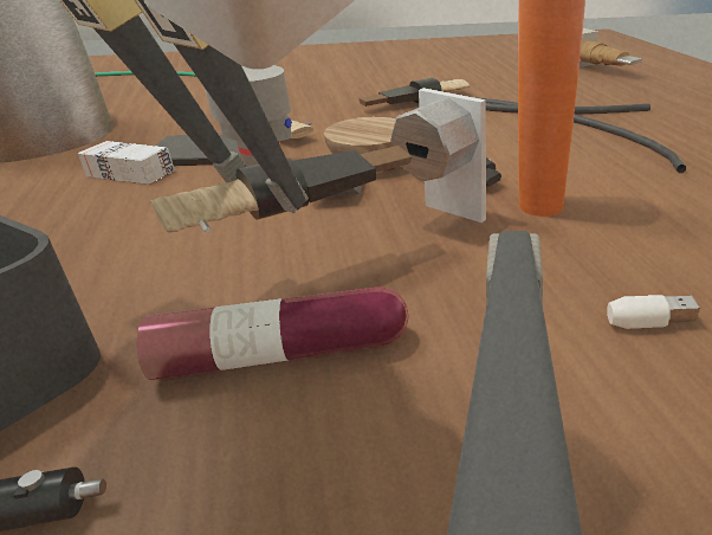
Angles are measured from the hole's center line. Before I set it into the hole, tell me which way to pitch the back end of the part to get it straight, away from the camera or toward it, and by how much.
Toward the camera by 16°
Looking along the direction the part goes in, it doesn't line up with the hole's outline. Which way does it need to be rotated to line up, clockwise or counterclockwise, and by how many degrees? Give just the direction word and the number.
counterclockwise 9
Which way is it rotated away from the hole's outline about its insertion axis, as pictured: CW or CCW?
CW
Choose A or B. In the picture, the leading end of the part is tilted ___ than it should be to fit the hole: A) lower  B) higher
A
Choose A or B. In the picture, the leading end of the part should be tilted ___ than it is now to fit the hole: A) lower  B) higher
B
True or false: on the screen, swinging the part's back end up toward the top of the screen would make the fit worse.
True
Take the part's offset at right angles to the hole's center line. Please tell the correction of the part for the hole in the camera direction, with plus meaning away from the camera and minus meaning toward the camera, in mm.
+2 mm
